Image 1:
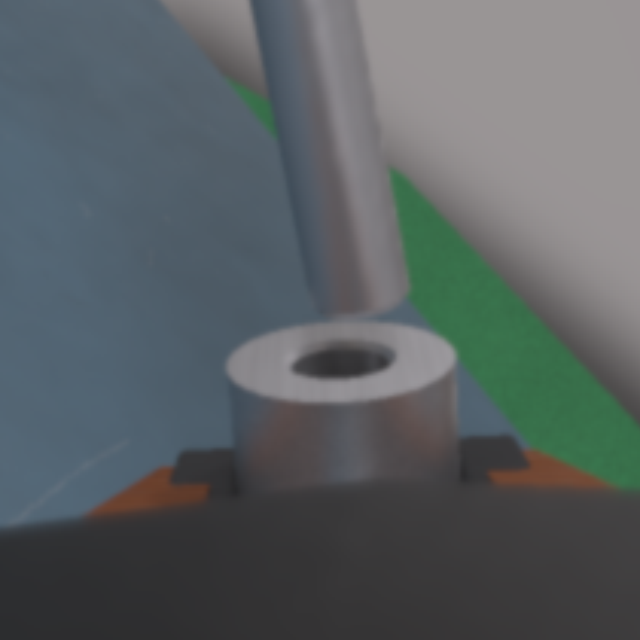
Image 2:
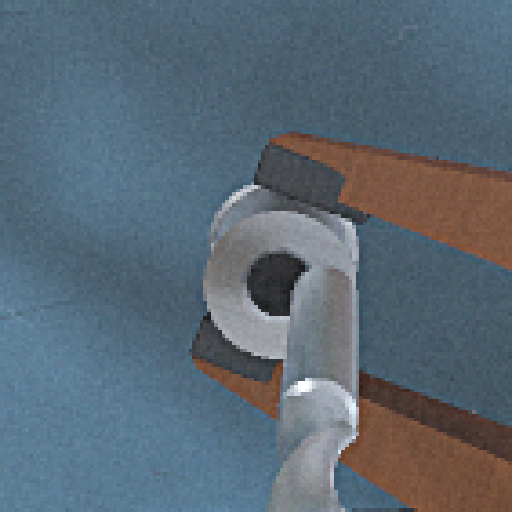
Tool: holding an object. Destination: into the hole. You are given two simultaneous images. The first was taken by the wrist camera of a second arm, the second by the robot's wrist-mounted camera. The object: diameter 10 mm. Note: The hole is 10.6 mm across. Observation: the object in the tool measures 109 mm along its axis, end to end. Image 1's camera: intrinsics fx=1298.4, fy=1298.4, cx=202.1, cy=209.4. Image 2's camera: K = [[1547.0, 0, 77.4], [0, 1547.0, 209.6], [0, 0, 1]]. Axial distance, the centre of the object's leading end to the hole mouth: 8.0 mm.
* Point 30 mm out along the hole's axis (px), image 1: (322, 80)
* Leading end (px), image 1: (361, 305)
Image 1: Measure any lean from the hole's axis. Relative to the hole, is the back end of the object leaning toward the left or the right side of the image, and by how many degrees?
Toward the left side, 7.1 degrees
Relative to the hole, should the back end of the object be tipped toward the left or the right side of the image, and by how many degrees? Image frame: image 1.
Toward the right side, 7.1 degrees
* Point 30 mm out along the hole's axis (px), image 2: (276, 326)
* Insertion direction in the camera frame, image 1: [0.08, 0.97, 0.23]
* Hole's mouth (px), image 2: (279, 285)
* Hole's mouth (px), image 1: (339, 358)
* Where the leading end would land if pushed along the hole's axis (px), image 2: (324, 285)
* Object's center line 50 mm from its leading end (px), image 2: (317, 422)
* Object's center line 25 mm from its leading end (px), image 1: (315, 62)
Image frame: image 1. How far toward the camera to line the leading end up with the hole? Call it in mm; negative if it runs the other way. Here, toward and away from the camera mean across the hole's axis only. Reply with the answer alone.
-6.6
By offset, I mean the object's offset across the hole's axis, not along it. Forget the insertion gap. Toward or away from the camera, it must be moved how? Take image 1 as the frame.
Away from the camera
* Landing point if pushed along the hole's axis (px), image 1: (366, 380)
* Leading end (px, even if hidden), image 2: (325, 295)
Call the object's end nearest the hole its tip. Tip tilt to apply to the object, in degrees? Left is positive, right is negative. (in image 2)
+1.8°
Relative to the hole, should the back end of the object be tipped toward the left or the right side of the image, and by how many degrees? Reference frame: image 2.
Toward the right side, 1.8 degrees
